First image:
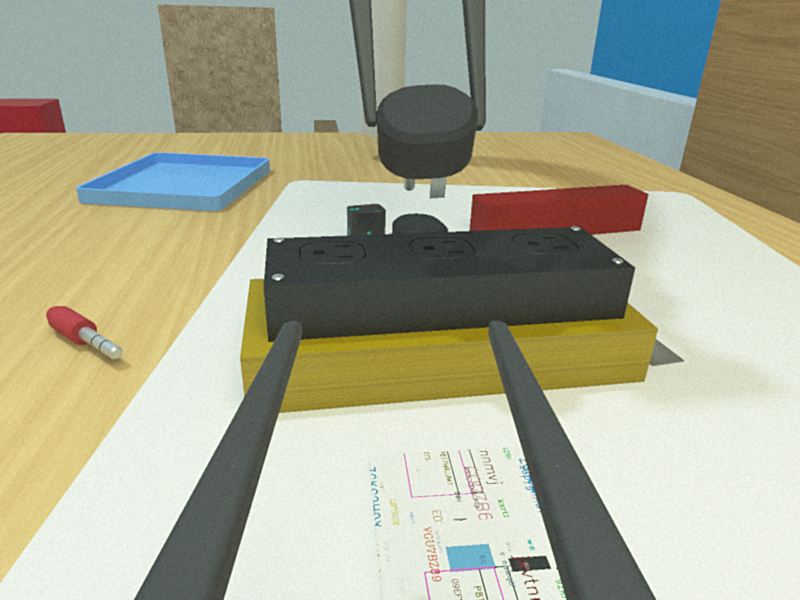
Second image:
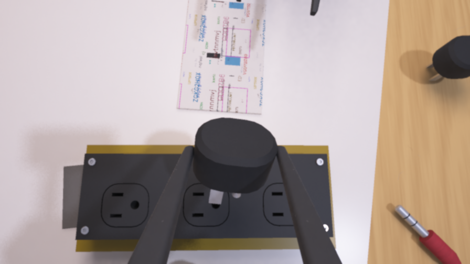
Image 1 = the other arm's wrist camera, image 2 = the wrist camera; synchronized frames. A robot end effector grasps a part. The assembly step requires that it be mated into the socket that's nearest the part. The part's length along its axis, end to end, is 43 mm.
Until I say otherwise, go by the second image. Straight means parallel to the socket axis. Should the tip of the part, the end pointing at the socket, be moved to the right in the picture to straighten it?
Yes
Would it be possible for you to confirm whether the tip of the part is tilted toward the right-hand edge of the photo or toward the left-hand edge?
It is tilted toward the left-hand edge.
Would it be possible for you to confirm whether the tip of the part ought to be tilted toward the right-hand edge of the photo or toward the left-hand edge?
It ought to be tilted toward the right-hand edge.
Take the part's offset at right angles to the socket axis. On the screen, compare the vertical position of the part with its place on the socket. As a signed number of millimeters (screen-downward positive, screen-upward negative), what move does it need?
+6 mm
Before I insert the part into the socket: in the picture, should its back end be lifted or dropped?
Dropped
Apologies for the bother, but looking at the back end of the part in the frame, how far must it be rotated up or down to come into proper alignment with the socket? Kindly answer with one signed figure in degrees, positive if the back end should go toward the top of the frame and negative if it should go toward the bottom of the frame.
-33°
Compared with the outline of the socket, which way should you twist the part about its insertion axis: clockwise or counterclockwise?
Twist it counterclockwise.
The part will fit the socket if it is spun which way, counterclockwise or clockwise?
counterclockwise
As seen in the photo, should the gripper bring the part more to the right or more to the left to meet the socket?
It should bring it more to the left.
